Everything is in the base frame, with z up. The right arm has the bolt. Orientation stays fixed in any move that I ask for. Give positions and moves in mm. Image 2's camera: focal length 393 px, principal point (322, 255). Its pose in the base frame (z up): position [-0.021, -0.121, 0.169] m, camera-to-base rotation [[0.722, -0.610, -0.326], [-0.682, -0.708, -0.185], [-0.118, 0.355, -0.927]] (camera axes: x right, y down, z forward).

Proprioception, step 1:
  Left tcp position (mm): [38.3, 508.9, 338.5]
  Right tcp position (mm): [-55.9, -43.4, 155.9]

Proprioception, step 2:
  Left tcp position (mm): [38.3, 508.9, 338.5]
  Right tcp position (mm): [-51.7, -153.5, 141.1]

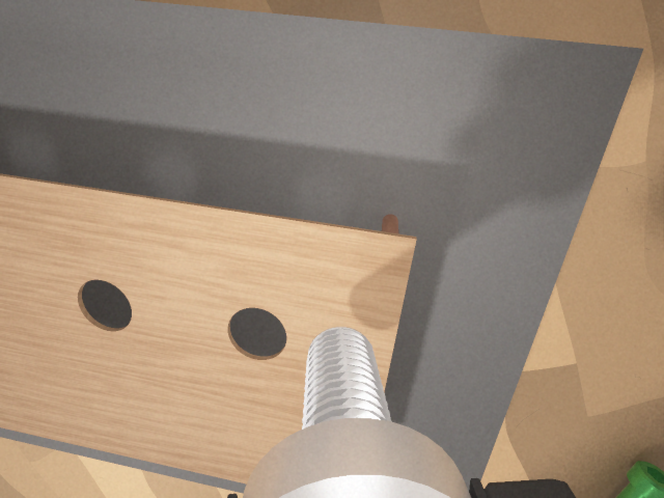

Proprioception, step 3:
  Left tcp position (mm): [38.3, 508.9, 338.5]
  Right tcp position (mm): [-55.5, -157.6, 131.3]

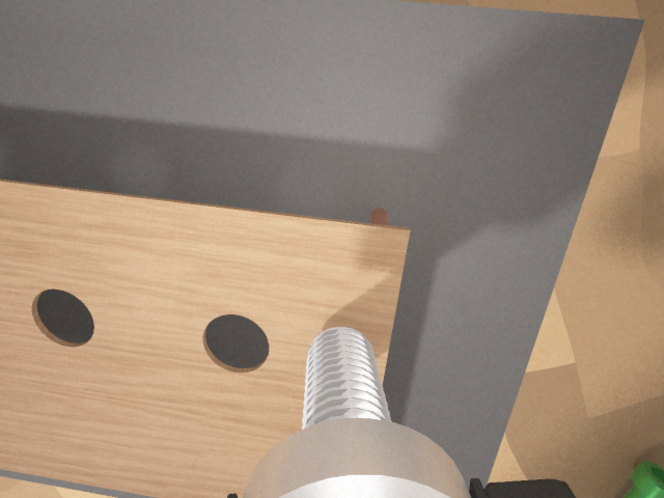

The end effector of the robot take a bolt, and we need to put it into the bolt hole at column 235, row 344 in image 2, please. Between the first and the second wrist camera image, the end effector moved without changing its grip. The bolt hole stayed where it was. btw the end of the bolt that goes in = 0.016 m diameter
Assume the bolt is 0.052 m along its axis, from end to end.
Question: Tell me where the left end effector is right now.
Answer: [38.3, 508.9, 338.5]
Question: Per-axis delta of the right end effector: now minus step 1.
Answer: [0.4, -114.2, -24.6]
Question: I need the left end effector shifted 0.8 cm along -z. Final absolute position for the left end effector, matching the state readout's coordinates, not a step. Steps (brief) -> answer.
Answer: Now at [38.3, 508.9, 338.5]
Move by [0.0, 0.0, -8.0]
x: 38.3 + 0.0 = 38.3
y: 508.9 + 0.0 = 508.9
z: 338.5 - 8.0 = 330.5
Answer: [38.3, 508.9, 330.5]
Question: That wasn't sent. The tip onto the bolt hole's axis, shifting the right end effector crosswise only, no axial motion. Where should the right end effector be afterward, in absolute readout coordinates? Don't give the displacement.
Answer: [-76.4, -140.3, 131.3]
